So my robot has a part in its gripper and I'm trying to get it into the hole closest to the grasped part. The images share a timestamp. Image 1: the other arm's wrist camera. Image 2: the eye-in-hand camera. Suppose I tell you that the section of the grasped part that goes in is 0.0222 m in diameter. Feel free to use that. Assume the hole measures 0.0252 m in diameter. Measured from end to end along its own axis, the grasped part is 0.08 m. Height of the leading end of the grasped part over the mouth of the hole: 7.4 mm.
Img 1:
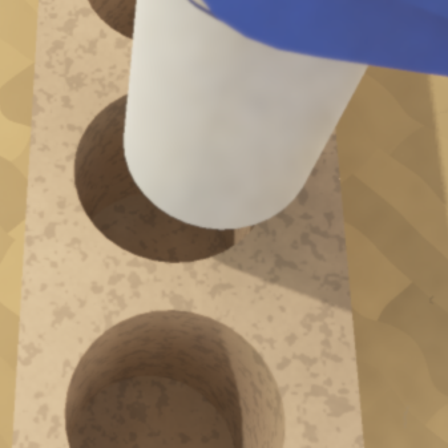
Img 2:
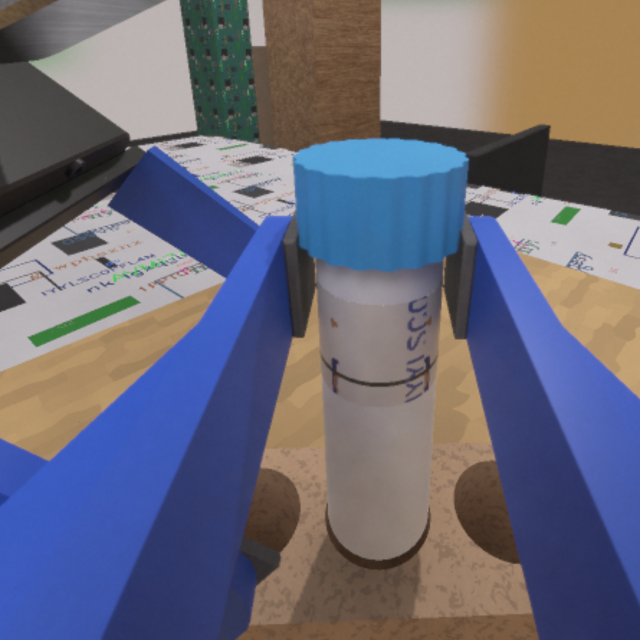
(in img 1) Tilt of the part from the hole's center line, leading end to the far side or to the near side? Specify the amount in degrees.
0°

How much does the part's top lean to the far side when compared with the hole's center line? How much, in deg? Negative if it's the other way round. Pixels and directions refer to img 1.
0
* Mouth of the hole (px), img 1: (171, 170)
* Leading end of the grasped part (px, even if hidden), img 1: (216, 146)
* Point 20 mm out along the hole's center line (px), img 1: (188, 90)
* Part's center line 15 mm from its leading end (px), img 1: (235, 81)
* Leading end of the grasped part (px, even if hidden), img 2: (377, 508)
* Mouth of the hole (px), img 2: (377, 510)
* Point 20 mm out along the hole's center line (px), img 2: (378, 448)
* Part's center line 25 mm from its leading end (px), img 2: (378, 421)
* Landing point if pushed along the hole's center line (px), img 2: (377, 531)
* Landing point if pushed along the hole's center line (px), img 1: (208, 172)
